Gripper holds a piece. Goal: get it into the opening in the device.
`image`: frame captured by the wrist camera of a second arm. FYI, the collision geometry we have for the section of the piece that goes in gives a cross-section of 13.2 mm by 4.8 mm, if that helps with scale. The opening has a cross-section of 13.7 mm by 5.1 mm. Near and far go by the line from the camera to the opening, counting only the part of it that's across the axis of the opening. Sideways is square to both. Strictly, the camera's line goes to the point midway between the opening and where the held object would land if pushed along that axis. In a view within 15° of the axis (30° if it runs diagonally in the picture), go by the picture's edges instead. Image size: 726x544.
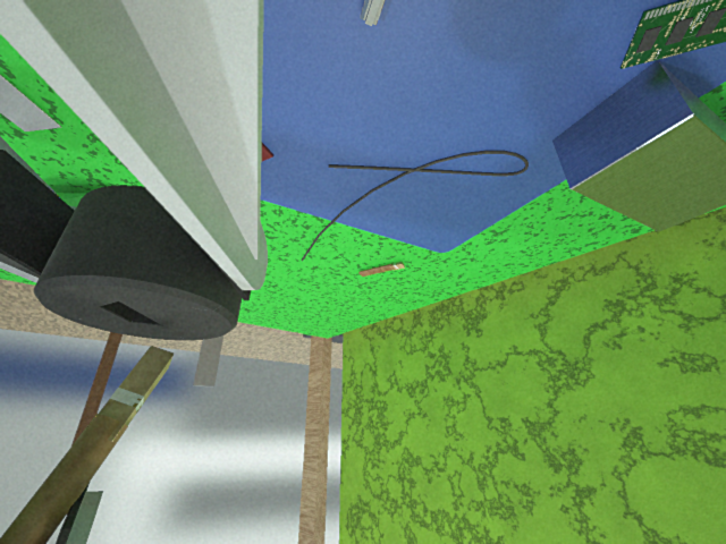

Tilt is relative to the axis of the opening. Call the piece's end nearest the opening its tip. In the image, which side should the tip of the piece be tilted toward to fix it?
Left
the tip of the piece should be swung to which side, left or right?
left
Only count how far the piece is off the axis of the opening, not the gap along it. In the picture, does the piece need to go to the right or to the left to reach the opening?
It needs to go to the left.
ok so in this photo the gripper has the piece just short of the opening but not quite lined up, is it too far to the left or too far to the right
too far to the right
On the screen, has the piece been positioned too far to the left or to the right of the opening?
It has been positioned too far to the right.
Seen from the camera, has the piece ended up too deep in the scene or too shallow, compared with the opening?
Too deep
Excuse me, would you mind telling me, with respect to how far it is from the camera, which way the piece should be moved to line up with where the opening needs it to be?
Nearer the camera
